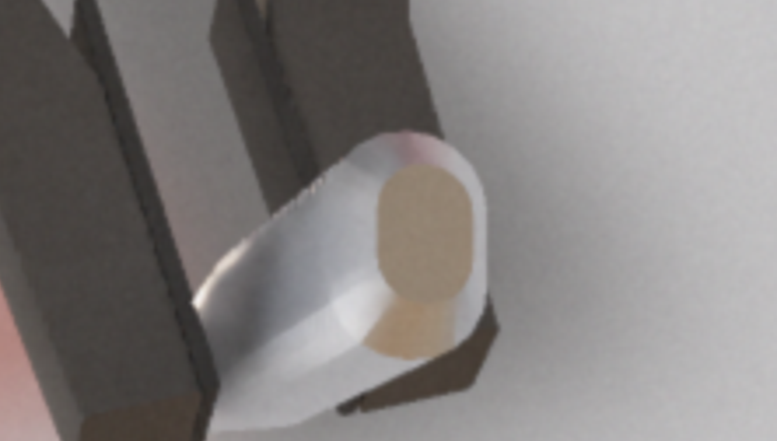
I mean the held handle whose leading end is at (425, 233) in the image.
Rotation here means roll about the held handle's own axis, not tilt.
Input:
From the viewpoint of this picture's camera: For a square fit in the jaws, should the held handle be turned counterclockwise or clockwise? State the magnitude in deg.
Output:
Counterclockwise, 15°
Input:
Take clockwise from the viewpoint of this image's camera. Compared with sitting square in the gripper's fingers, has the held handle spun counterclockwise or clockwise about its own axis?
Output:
Clockwise
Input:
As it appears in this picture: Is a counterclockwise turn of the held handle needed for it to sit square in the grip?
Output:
Yes
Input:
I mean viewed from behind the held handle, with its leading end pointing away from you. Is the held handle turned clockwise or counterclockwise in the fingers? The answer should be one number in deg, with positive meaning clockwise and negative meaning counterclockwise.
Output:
-15
